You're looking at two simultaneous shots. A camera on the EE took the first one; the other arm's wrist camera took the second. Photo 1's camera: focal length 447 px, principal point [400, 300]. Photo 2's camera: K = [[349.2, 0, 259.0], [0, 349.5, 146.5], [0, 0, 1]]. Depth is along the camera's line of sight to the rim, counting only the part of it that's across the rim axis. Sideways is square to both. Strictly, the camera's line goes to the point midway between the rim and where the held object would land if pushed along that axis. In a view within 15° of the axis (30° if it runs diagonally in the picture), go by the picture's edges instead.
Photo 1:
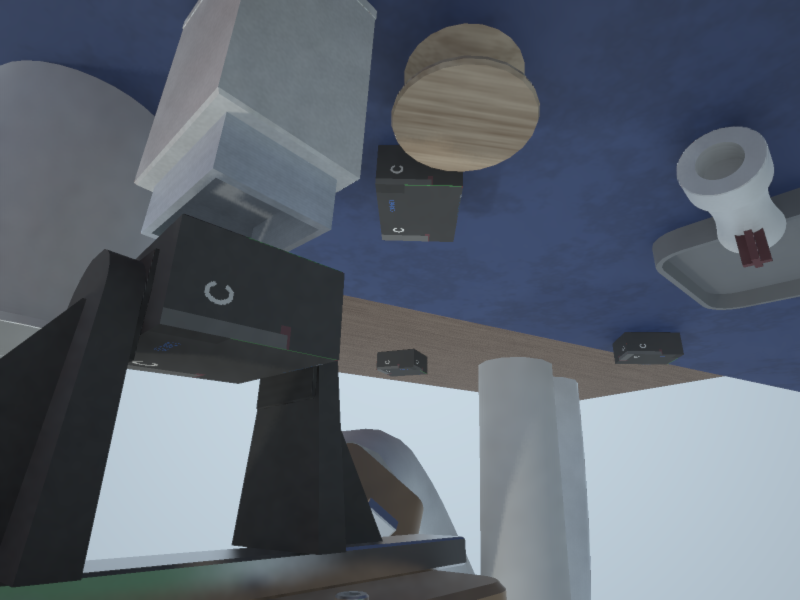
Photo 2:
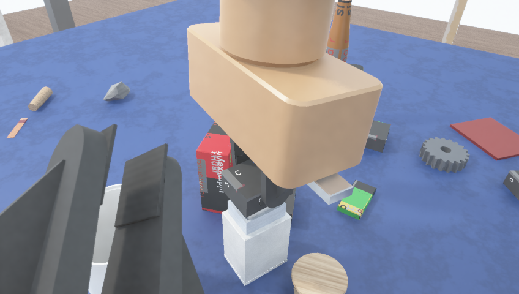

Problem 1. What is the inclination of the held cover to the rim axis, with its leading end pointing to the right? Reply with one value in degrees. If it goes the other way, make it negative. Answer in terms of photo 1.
-2.4
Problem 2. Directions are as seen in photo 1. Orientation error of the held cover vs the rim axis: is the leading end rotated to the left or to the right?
Left
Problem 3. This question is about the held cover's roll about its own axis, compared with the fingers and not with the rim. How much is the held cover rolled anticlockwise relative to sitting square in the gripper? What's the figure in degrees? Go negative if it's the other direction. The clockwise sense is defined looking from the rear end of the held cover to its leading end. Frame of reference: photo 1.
4.3
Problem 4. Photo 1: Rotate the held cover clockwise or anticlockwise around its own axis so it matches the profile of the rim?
Clockwise
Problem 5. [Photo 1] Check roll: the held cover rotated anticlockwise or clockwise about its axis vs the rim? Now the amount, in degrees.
2.1° anticlockwise
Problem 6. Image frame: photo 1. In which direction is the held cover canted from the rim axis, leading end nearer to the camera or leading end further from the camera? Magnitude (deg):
0.9° nearer
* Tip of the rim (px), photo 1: [233, 231]
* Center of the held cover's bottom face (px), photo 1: [223, 276]
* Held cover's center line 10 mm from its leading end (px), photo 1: [215, 326]
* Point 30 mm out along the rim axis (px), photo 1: [201, 380]
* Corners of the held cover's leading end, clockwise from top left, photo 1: [111, 281], [182, 212], [344, 271], [248, 314]
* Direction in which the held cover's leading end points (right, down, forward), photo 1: [0.01, -0.94, 0.34]
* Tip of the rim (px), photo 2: [257, 202]
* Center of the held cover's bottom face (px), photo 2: [257, 191]
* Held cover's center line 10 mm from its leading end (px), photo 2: [257, 181]
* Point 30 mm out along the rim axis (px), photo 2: [257, 168]
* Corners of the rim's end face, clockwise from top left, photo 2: [227, 200], [266, 183], [286, 203], [246, 223]
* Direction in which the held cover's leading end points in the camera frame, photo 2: [-0.05, 0.79, 0.62]
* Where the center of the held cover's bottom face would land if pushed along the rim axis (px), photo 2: [256, 202]
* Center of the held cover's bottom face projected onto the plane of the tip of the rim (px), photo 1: [233, 232]
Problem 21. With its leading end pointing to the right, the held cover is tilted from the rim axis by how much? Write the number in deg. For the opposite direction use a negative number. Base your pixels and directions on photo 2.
-1.5
